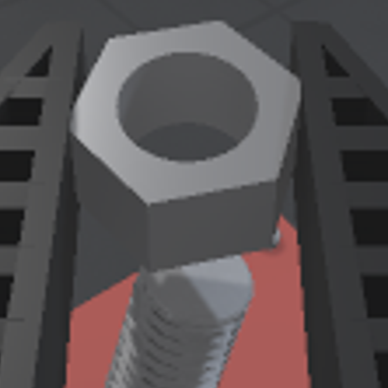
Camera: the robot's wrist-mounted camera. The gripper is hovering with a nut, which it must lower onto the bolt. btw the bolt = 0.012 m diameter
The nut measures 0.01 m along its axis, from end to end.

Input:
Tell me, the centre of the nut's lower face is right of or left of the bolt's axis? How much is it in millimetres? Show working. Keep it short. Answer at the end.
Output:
Leading end at (187, 175), bolt at (198, 273)
Gap along the axis ≈ 11.7 mm
Pushed straight on, it lands at (161, 257)
Its miss has a component of 39.5 px left
Scale that way ≈ 9.97 px/mm
Offset = 39.5 / 9.97 = 4.0 mm
Answer: 4.0 mm left

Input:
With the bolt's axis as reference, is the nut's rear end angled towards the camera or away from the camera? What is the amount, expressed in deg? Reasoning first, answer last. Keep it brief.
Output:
Leading end at (187, 175)
10 mm back along its center line: (187, 105)
If it were straight, that would be at (211, 98)
The difference has a component of 12.4 px towards the camera
At about 7.35 px/mm, that's 12.4 / 7.35 = 1.7 mm
Its rear end leans asin(1.7 / 10) = 10° that way, so its leading end points away from the camera
Answer: 10 deg towards

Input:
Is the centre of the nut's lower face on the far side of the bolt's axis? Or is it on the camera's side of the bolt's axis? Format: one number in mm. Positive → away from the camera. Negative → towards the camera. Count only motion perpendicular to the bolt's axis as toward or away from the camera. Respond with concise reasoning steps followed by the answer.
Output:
Leading end at (187, 175), bolt at (198, 273)
Gap along the axis ≈ 11.7 mm
Pushed straight on, it lands at (161, 257)
Its miss has a component of 3.3 px away from the camera
Scale that way ≈ 7.9 px/mm
Offset = 3.3 / 7.9 = 0.4 mm
Answer: 0.4

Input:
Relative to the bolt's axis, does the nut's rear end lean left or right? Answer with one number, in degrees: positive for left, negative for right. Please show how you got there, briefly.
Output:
Leading end at (187, 175)
10 mm back along its center line: (187, 105)
If it were straight, that would be at (211, 98)
The difference has a component of 20.0 px left
At about 11.04 px/mm, that's 20.0 / 11.04 = 1.8 mm
Its rear end leans asin(1.8 / 10) = 10° that way, so its leading end points right
Answer: 10

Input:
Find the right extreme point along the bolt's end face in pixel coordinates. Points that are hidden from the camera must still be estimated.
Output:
(252, 293)
